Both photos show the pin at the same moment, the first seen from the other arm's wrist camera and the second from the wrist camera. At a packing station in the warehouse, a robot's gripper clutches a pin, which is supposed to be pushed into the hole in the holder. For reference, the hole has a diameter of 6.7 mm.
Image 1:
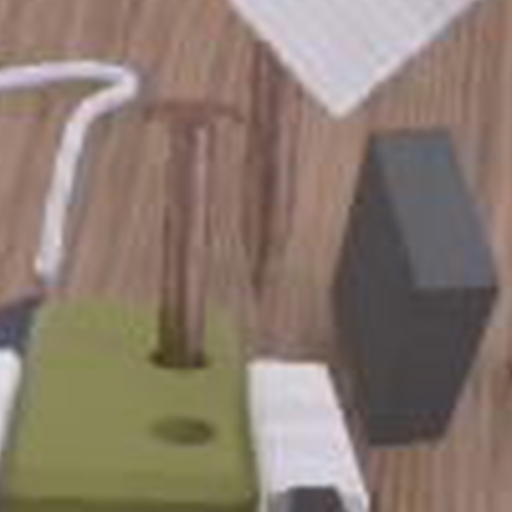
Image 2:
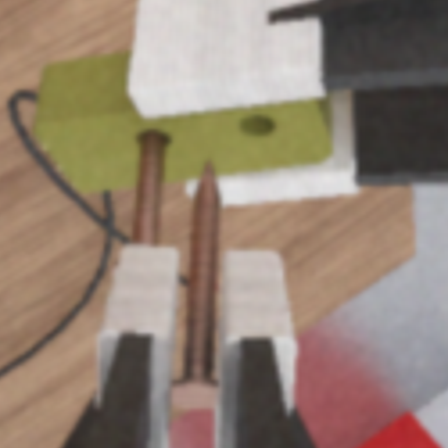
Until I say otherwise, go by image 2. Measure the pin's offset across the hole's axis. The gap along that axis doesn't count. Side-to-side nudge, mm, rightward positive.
8 mm
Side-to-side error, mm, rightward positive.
-8 mm
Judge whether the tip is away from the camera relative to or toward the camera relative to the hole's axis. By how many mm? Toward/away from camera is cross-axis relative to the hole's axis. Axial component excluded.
Toward, 5 mm
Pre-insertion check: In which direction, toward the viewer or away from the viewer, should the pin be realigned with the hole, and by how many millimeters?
Away from the viewer, 5 mm
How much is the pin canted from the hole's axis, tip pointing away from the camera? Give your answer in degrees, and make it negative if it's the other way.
0
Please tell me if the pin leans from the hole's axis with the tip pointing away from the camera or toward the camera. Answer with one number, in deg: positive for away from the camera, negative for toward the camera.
0
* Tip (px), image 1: (261, 303)
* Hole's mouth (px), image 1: (182, 430)
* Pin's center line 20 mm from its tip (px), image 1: (275, 100)
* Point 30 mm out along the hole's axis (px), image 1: (199, 119)
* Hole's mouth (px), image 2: (257, 126)
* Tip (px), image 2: (209, 160)
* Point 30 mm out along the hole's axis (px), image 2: (254, 277)
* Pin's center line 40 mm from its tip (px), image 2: (197, 388)
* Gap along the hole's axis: 11 mm
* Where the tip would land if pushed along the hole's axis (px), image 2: (211, 108)
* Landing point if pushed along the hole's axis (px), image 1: (254, 408)
